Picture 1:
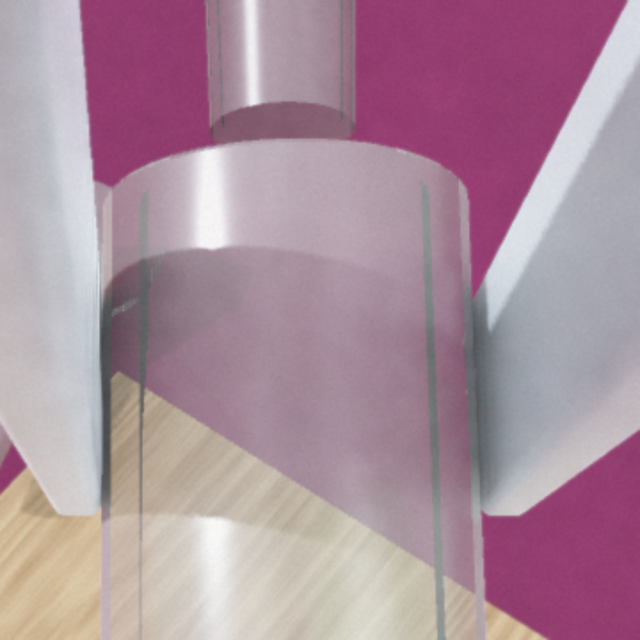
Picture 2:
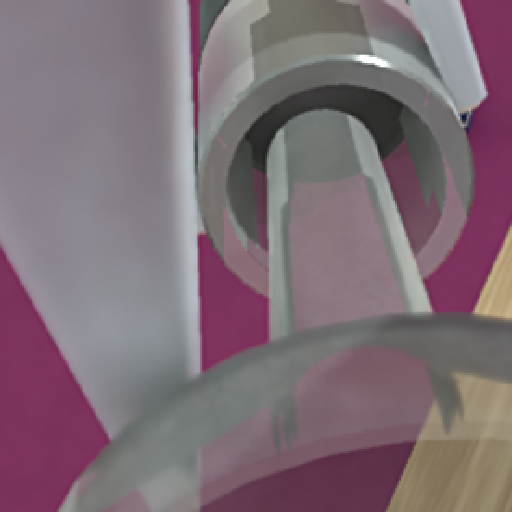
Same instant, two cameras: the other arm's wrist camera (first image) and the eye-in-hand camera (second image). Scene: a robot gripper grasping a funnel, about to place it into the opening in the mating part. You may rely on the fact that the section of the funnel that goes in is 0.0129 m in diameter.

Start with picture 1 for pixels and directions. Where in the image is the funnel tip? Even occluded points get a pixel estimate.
[282, 130]
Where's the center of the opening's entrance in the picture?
[283, 204]
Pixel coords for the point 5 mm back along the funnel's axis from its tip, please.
[280, 65]
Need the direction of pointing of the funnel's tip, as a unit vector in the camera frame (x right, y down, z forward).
[0.00, 0.98, -0.19]
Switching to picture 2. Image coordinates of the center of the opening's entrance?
[336, 191]
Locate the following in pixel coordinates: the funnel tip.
[322, 162]
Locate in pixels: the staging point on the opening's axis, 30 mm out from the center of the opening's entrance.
[362, 333]
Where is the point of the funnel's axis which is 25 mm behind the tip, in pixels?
[342, 277]
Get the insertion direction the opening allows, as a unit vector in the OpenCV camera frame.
[-0.01, -0.52, 0.85]
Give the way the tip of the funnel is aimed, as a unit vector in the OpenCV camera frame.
[-0.01, -0.52, 0.85]
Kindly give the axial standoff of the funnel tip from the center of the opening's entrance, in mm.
3.9
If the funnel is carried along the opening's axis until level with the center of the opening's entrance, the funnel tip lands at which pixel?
[319, 147]
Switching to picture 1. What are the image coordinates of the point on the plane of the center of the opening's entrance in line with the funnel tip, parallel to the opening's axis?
[283, 182]
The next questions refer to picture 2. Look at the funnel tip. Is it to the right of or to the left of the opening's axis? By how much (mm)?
0.8 mm left
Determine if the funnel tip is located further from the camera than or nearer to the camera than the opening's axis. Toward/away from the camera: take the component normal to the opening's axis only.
Nearer
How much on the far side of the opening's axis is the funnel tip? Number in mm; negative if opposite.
-4.7
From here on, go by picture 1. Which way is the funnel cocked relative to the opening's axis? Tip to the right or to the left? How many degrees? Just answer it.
0°
